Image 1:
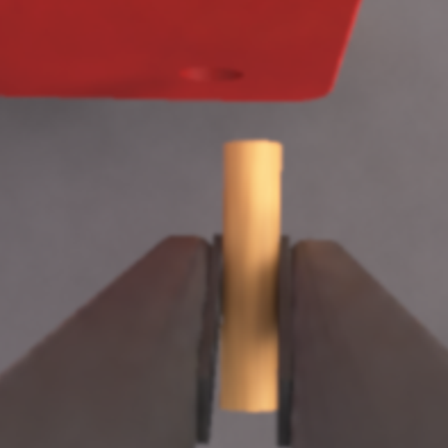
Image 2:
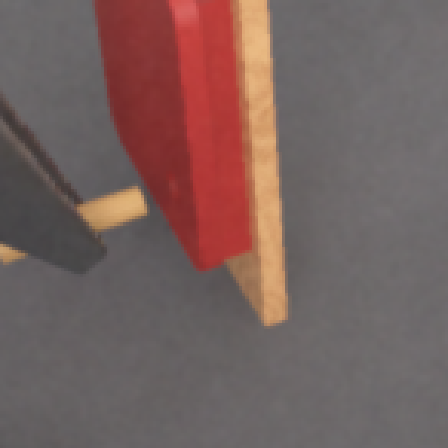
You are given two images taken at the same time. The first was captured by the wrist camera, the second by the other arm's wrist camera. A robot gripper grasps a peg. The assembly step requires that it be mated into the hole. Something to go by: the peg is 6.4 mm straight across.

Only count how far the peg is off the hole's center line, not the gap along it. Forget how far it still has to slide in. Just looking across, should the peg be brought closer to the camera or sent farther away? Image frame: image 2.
farther away

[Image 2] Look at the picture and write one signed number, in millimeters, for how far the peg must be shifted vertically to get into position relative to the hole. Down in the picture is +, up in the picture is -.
-0.8 mm

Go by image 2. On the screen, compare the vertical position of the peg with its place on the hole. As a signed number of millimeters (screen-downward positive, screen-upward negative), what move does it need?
-0.8 mm
